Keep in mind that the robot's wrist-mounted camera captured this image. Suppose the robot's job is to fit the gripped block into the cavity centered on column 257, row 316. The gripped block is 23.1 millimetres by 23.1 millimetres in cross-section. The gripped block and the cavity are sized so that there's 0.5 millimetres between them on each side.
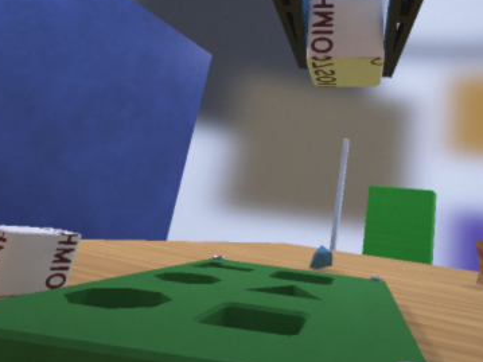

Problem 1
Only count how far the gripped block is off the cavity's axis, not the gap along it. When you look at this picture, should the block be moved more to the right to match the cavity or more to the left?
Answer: left
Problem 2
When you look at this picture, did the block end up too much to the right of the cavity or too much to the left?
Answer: right
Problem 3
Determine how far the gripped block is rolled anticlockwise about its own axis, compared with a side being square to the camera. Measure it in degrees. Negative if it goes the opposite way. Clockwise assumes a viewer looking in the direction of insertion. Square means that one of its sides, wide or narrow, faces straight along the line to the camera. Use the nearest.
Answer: -2
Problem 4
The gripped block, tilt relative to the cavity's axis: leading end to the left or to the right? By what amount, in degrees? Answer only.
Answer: 6 degrees right
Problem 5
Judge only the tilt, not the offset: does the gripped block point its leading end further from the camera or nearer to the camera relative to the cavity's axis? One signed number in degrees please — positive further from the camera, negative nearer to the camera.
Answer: -1
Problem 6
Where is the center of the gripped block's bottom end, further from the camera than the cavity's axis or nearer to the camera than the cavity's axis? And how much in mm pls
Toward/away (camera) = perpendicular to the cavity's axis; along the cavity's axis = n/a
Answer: 1.6 mm further
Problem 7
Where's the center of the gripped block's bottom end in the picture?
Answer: [346, 74]
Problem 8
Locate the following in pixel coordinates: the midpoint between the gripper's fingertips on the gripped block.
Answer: [346, 65]
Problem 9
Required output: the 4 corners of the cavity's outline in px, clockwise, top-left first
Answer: [192, 320], [227, 301], [308, 313], [295, 335]
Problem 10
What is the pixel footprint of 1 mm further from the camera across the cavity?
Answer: 1.0
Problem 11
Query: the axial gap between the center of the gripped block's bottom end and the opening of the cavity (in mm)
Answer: 71.5
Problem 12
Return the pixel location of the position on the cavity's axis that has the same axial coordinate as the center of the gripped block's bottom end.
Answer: [300, 64]
